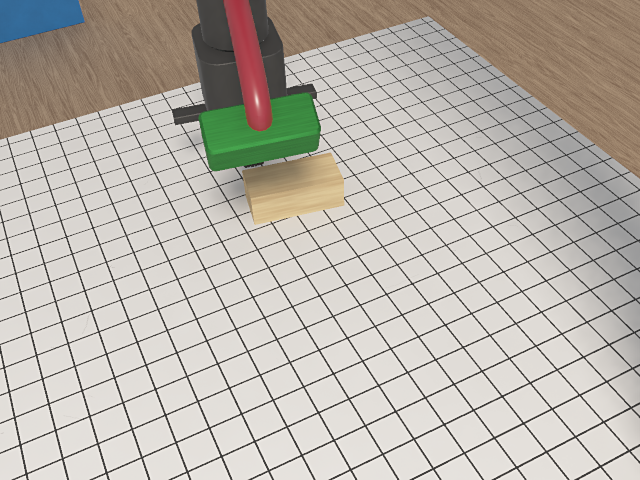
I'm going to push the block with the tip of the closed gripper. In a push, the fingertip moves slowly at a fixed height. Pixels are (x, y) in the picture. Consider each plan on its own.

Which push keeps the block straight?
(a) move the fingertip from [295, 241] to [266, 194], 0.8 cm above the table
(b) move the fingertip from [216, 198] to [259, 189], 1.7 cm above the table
(b)

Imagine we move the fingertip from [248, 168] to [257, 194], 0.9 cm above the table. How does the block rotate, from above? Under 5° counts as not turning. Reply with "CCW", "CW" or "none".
CCW

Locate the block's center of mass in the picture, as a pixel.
[293, 188]

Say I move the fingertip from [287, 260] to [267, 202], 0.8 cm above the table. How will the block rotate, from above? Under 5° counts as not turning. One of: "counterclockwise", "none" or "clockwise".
clockwise

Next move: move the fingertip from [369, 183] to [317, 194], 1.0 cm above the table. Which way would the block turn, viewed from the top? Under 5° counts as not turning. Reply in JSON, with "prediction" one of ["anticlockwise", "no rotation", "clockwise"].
{"prediction": "clockwise"}
